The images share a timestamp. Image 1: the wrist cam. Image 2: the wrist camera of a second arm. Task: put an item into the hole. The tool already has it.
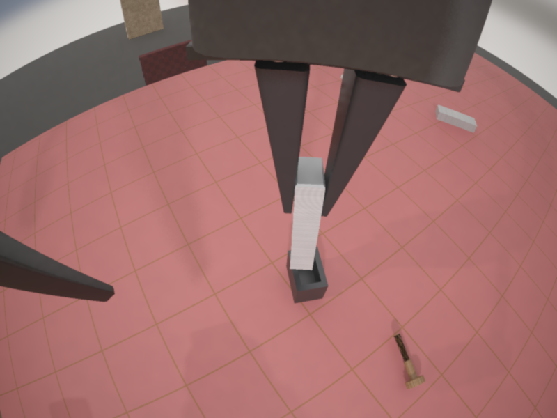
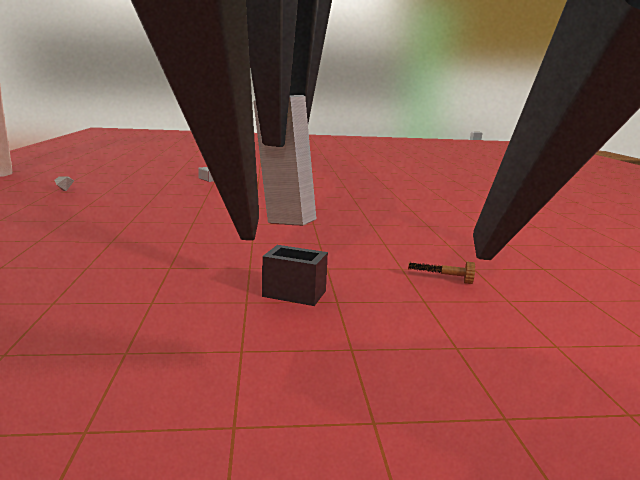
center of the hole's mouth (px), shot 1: (307, 267)
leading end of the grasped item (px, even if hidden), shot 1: (301, 254)
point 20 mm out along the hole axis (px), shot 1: (311, 254)
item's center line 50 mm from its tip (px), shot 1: (307, 197)
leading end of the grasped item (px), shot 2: (292, 222)
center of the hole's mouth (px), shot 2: (295, 254)
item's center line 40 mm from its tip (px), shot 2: (284, 150)
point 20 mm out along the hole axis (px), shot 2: (296, 221)
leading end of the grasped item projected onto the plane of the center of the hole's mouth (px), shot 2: (291, 257)
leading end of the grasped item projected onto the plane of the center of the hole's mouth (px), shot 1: (298, 269)
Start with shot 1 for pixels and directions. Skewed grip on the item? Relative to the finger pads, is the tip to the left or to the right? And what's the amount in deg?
right, 3°
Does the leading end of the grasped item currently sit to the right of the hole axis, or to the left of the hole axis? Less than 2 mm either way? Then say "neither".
left
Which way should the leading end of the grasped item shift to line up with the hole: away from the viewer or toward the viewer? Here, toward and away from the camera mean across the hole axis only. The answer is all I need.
away
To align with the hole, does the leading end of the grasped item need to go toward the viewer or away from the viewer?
away
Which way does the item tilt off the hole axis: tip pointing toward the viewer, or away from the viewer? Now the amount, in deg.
toward, 7°
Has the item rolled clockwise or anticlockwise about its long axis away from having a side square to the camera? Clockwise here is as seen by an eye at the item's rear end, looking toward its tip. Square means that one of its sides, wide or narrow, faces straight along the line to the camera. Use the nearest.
anticlockwise
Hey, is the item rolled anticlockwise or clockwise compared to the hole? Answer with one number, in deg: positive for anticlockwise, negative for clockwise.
-14
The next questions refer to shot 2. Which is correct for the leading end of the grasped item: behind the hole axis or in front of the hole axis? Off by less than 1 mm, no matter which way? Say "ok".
in front
